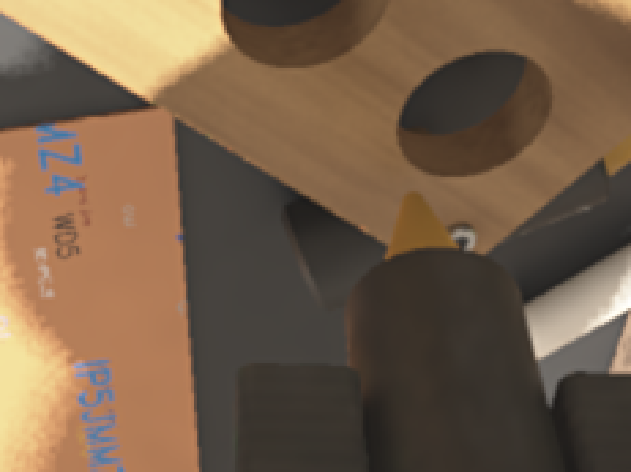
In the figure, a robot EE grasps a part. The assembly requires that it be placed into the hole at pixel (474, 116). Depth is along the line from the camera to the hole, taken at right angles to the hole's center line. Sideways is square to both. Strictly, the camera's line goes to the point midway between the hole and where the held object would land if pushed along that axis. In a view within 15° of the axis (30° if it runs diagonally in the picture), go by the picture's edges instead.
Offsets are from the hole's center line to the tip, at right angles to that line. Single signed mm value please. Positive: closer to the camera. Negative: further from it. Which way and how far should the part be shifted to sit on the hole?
4.7
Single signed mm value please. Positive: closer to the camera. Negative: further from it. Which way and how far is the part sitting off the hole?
-4.7
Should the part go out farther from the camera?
No
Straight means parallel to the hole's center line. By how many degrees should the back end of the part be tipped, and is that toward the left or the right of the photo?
8.6°, toward the right.
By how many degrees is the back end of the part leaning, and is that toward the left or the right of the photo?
8.6°, toward the left.
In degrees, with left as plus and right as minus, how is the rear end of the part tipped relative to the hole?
+8.6°
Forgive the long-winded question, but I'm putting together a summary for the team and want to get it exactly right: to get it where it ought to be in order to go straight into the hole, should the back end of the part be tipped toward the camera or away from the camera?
Away
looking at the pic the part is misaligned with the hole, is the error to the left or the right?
to the left
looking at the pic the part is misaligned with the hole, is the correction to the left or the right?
to the right
